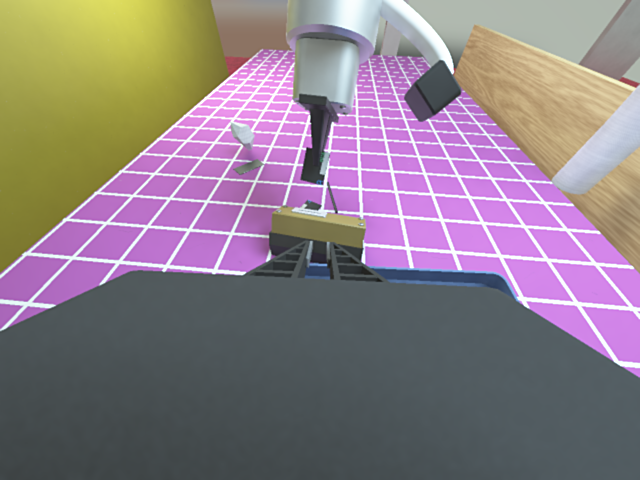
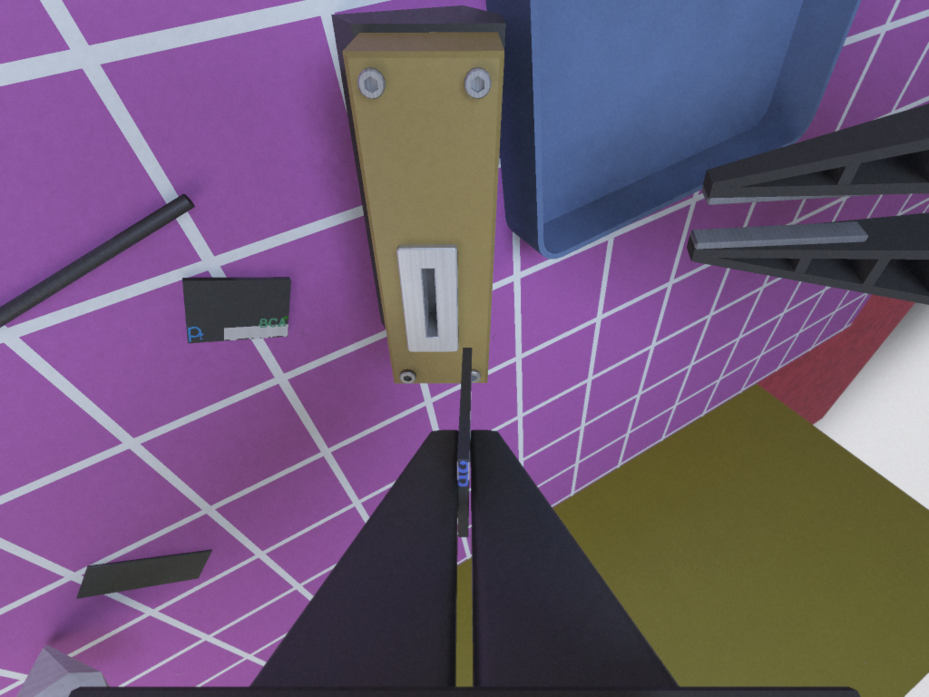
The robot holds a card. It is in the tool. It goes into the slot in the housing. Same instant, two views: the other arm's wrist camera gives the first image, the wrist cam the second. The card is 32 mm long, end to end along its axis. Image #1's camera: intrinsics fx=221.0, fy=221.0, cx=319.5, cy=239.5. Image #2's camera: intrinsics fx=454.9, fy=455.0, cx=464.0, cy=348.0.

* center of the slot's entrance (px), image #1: [309, 211]
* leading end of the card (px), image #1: [311, 182]
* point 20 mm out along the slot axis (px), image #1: [311, 193]
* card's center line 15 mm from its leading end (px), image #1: [314, 167]
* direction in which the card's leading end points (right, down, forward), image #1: [-0.22, 0.90, 0.36]
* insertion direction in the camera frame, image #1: [-0.12, 0.91, 0.39]
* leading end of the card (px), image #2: [467, 386]
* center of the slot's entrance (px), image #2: [430, 305]
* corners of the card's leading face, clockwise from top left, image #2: [462, 346], [472, 347], [471, 421], [462, 421]
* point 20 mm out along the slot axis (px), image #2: [426, 352]
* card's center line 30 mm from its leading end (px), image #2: [463, 493]
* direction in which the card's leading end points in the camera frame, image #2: [0.03, -0.60, 0.80]
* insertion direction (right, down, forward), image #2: [-0.01, -0.68, 0.73]
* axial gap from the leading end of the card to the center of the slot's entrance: 33.2 mm
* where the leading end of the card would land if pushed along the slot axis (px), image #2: [465, 303]
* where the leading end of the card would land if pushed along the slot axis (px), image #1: [308, 214]
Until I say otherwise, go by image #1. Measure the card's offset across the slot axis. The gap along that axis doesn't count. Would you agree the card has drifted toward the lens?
Yes
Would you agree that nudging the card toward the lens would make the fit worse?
Yes
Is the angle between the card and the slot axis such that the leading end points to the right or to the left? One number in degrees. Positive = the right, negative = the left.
-6
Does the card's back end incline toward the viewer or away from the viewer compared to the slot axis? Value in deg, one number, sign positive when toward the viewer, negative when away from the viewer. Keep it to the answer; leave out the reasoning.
-1
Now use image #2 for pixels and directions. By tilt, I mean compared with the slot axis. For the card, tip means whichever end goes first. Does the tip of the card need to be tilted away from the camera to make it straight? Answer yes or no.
no
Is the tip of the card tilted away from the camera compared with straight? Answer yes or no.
yes
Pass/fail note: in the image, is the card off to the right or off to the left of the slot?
Off to the right
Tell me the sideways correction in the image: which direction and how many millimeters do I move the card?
Left, 10.5 mm
